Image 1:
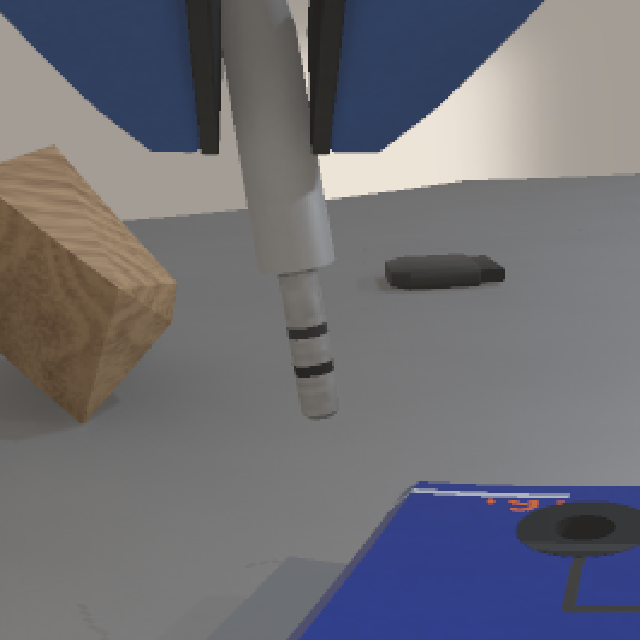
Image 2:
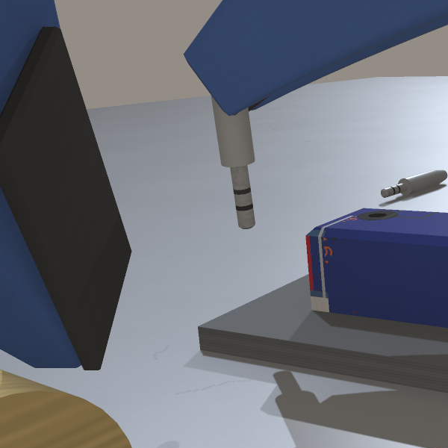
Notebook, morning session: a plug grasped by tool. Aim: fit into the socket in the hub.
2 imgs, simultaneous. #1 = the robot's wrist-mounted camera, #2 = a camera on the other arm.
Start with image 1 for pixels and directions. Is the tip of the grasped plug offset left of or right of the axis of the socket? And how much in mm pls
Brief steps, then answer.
Bottom at [321, 414], socket at [584, 527]
Gap along the axis ≈ 2.0 mm
Pushed straight in, it lands at [322, 435]
Its miss has a component of 259.1 px left
Scale that way ≈ 13.04 px/mm
Offset = 259.1 / 13.04 = 19.9 mm
Answer: 19.9 mm left
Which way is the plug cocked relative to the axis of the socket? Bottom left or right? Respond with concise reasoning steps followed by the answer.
Bottom at [321, 414]
30 mm back along its center line: [267, 87]
If it were straight, that would be at [313, 83]
The difference has a component of 45.1 px left
At about 11.24 px/mm, that's 45.1 / 11.24 = 4.0 mm
Its top leans asin(4.0 / 30) = 8° that way, so its bottom points right
Answer: Right
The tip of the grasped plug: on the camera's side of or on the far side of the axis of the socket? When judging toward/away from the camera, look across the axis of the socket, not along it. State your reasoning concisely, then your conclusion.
Image 1: bottom at [321, 414], socket at [584, 527]
Image 2: bottom at [247, 227], socket at [377, 215]
Let g be the gap along the axis, d the offset away from image 1's camera, and s the offset to the right in image 1
s ≈ -19.9 mm
In image 1 it looks 9.5 mm out along the axis: 0.91 g + 0.42 d + 0.07 s = 9.5
In image 2 it looks -27.0 mm across the axis (right is positive): -0.95 d + 0.31 s = -27.0
Solving: g = 1.9 mm, d = 21.9 mm
Answer: Far side
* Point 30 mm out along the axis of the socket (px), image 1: [582, 78]
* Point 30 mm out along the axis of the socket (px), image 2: [368, 79]
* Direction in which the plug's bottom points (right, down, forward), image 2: [0.08, 0.95, 0.31]
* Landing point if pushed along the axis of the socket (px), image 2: [248, 236]
